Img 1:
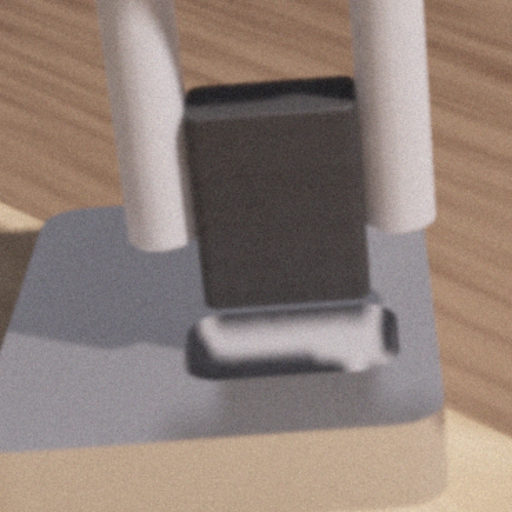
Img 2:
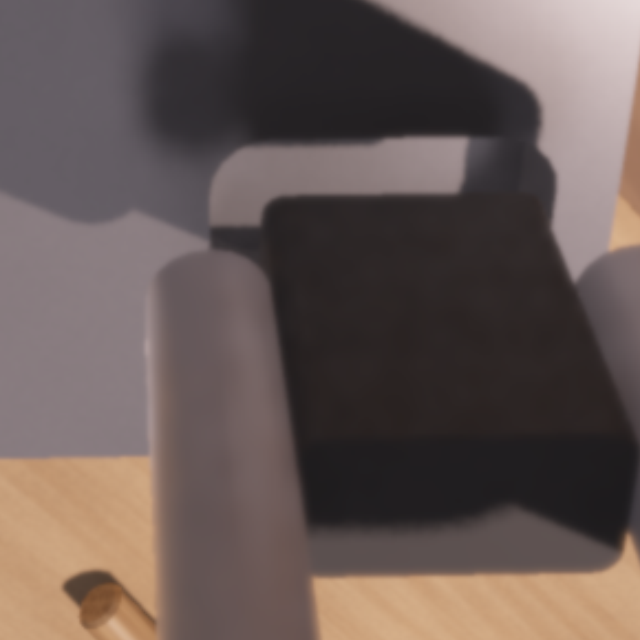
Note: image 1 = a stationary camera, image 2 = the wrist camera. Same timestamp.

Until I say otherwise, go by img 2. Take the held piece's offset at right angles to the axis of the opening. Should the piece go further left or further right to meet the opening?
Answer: left

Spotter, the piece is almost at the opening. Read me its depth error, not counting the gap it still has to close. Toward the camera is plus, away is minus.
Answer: +3 mm

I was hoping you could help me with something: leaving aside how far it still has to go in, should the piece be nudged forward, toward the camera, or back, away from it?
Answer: back

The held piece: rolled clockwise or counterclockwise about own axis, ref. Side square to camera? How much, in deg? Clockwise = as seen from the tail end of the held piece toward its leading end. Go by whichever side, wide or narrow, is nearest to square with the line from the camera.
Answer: clockwise, 16 deg

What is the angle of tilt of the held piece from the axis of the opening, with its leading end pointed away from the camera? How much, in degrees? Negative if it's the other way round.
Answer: 0
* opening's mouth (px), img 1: [291, 341]
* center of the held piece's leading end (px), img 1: [288, 284]
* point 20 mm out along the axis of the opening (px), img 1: [279, 215]
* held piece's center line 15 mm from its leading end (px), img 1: [278, 189]
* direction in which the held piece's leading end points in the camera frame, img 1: [0.07, 0.90, 0.44]
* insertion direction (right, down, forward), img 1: [0.08, 0.90, 0.44]
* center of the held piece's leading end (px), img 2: [398, 255]
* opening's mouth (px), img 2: [380, 234]
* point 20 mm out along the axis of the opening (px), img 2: [418, 384]
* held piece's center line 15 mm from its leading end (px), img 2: [429, 374]
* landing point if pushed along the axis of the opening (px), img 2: [384, 204]
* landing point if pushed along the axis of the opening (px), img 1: [292, 330]
